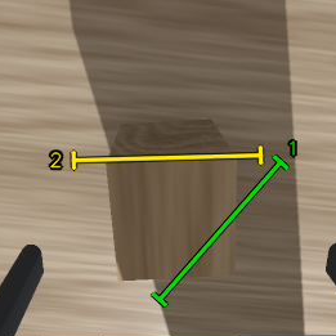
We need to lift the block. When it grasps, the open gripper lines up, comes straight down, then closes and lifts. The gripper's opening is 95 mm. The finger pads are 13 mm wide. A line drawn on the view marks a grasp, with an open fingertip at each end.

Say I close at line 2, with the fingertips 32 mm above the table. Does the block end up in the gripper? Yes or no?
Yes
